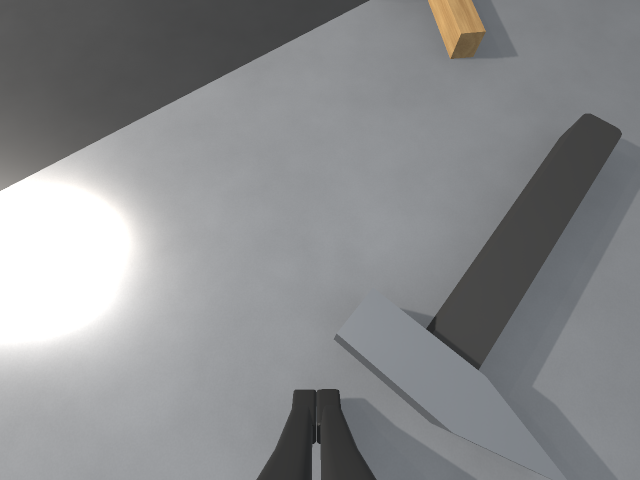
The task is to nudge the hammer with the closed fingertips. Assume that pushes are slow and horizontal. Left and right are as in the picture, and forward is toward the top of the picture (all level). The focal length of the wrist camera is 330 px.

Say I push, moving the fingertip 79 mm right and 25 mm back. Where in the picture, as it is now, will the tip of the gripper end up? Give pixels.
(511, 466)

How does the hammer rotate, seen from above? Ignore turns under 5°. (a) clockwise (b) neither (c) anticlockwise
b
